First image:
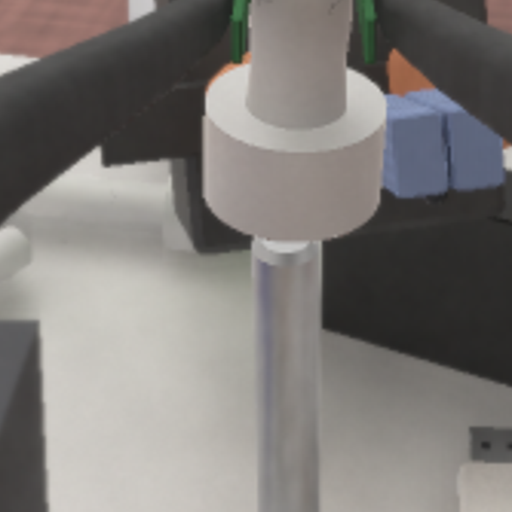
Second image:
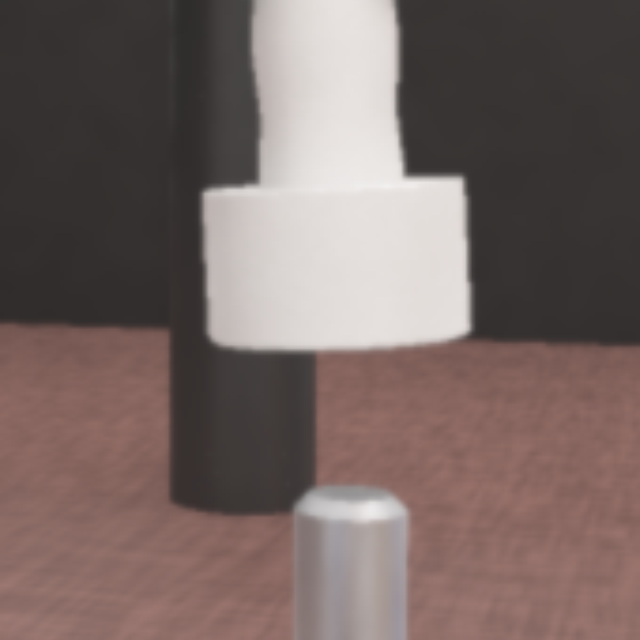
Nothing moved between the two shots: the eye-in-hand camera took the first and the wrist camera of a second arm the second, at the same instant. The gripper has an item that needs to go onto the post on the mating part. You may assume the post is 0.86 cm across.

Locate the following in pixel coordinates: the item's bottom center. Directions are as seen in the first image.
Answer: (291, 191)
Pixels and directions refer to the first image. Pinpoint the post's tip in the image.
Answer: (286, 237)
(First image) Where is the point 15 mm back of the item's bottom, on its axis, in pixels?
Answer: (297, 80)
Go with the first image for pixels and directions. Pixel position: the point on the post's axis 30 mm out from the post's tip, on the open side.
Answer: (283, 24)
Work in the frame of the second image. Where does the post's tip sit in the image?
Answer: (350, 493)
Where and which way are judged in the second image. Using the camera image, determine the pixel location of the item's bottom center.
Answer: (338, 334)
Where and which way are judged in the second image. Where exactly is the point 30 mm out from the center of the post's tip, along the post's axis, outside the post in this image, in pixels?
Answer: (351, 104)
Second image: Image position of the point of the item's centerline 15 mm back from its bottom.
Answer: (329, 149)
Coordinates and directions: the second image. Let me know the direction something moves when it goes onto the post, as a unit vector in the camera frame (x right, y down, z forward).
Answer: [0.01, 1.00, 0.05]
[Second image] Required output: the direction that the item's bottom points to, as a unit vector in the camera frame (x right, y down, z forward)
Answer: [0.06, 1.00, 0.05]
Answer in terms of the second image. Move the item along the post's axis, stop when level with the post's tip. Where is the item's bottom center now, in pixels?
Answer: (337, 476)
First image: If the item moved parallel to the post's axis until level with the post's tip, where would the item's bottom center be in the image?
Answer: (292, 271)
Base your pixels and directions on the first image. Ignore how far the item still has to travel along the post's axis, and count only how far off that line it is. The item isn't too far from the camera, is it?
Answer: No, it isn't.
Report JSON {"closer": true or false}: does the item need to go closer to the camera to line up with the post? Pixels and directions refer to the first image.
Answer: {"closer": false}
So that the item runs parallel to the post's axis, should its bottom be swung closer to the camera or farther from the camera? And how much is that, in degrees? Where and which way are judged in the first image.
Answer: 0 degrees
